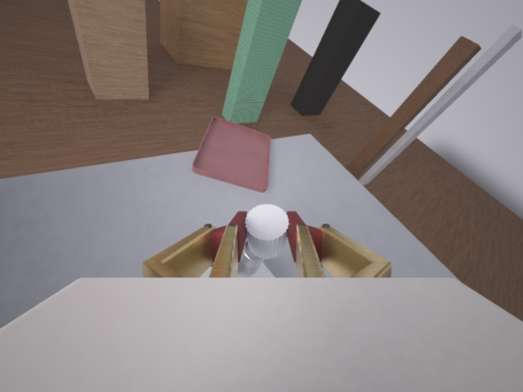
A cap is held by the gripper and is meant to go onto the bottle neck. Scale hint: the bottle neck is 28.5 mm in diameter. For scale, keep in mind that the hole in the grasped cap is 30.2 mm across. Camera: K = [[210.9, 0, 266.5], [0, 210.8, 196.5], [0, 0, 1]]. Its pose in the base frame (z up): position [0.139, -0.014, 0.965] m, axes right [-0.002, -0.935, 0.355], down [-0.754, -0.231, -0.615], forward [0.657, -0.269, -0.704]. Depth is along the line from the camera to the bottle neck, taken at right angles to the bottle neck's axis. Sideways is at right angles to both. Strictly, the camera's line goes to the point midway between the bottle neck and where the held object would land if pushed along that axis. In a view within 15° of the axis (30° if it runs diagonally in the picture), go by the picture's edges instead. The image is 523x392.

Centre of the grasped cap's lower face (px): (266, 241)
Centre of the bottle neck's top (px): (256, 247)
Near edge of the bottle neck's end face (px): (248, 257)
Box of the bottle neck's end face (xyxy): [243, 235, 268, 260]
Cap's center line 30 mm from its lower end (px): (266, 221)
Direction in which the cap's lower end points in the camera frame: [0.00, 0.66, 0.75]
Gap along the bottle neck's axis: 31.2 mm
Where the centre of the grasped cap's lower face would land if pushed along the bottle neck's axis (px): (255, 255)

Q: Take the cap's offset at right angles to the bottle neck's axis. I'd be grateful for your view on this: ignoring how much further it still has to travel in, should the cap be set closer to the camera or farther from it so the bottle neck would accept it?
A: farther

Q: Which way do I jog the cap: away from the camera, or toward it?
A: away

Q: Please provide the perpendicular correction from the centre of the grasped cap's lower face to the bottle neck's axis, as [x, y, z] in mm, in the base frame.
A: [8.6, 0.0, 0.0]

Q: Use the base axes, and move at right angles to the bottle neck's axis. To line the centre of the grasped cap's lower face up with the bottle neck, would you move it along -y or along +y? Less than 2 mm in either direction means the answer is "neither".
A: neither

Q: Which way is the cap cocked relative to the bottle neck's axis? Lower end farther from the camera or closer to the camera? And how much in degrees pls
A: Farther, 11 degrees

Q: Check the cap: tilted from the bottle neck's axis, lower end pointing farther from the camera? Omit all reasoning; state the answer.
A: Yes

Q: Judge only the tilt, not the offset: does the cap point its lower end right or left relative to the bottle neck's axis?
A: Right

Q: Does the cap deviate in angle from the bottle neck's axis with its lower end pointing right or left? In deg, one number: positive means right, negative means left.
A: 18

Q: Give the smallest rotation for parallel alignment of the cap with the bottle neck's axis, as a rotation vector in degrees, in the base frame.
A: [21, 0, 0]

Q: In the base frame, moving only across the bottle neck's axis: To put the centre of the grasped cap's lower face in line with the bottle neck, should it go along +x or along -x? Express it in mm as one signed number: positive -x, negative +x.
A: -8.6
